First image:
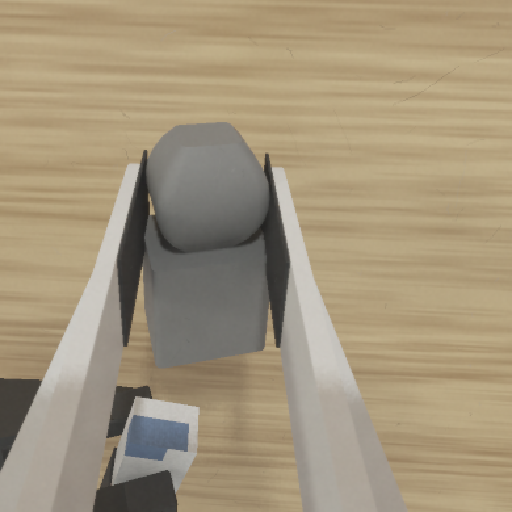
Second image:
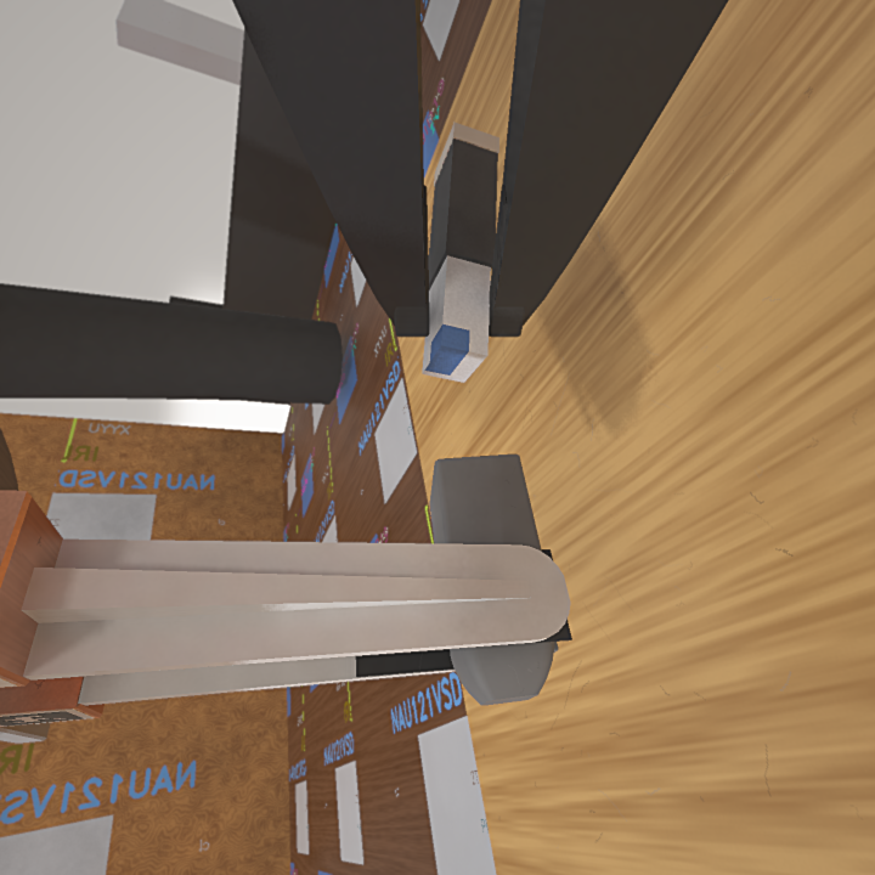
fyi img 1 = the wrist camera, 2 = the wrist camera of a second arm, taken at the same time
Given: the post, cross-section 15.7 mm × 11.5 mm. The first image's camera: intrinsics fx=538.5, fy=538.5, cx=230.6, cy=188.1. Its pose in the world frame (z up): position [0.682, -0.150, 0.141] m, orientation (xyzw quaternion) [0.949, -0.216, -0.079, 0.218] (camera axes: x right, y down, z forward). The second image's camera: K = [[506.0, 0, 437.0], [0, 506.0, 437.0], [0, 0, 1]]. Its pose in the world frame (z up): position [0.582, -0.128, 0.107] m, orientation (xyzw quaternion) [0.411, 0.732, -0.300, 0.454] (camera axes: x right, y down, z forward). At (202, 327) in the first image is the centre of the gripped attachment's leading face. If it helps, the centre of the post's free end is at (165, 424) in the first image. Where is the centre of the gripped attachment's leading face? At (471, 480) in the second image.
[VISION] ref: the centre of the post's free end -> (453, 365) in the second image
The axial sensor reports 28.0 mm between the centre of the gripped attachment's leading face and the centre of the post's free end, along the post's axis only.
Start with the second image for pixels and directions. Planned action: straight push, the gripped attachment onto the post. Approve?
No. Tilt the gripped attachment's rear end 10 degrees left and 12 degrees away from the camera, pivoting on its leading end. Roll it 14 degrees clockwise, as seen from its rear end. Shift the gripped attachment 5.7 mm left and 2.9 mm towards the camera. Then push it straight on.
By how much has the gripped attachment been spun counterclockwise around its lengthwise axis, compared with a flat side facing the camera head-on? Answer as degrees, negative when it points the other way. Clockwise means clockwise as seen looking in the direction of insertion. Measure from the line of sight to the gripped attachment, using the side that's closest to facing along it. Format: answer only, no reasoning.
-11
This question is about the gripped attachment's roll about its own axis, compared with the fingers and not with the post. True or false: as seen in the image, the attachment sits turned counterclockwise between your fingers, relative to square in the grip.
True
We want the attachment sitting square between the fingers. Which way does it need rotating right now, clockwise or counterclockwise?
It needs rotating clockwise, by 14°.
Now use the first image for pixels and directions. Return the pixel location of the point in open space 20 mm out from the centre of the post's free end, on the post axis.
(187, 374)
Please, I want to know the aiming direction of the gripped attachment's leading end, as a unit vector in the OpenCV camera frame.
[-0.04, 0.87, 0.50]
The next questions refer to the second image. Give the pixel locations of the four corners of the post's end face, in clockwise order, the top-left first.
(441, 345), (487, 355), (464, 382), (422, 374)
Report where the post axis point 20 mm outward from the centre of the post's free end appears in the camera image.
(448, 442)
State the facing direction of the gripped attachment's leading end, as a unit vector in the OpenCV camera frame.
[-0.11, -0.84, 0.53]
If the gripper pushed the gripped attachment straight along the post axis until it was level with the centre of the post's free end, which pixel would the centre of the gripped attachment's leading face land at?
(476, 371)
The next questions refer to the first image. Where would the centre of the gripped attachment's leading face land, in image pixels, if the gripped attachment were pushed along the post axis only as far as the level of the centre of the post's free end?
(171, 400)
